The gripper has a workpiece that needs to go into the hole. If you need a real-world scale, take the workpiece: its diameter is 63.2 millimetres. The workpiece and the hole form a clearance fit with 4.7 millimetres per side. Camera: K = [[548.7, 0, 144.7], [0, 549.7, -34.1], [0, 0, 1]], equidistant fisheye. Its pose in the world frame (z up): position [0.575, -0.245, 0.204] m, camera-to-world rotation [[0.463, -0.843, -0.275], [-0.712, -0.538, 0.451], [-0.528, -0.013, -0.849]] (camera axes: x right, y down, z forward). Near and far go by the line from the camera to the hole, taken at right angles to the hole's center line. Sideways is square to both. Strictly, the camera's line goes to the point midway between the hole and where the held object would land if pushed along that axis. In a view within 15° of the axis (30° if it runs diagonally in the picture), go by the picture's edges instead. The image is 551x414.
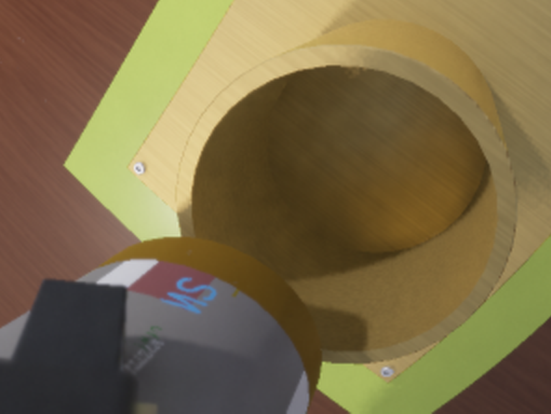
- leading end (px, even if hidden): (197, 345)
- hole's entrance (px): (335, 223)
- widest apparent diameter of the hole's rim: 307 px
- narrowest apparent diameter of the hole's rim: 284 px
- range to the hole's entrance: 12.8 cm
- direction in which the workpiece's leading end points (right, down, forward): [0.45, 0.08, 0.89]
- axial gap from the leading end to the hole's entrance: 10 mm
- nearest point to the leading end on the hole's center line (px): (323, 243)
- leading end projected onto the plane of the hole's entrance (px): (215, 324)

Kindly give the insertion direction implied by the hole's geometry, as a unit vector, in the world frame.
[0.00, 0.00, -1.00]

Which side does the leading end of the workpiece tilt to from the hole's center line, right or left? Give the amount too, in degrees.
left, 3°

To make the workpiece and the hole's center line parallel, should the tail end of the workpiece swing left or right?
left

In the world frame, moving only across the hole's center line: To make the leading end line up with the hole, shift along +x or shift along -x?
+x

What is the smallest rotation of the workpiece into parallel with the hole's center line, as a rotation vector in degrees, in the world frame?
[-2, -6, 0]

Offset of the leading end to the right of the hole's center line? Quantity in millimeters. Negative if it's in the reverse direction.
-9

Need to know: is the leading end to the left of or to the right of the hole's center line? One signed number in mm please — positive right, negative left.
-9

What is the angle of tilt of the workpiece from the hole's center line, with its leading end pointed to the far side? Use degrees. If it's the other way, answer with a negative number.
6

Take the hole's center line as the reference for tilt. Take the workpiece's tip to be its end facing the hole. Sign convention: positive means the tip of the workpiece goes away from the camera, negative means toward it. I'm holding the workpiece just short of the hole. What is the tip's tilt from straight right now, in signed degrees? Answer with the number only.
6

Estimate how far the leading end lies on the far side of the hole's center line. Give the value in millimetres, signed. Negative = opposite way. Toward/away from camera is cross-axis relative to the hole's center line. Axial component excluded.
45

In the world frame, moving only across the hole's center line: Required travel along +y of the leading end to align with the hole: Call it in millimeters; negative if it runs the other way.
-4
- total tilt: 6°
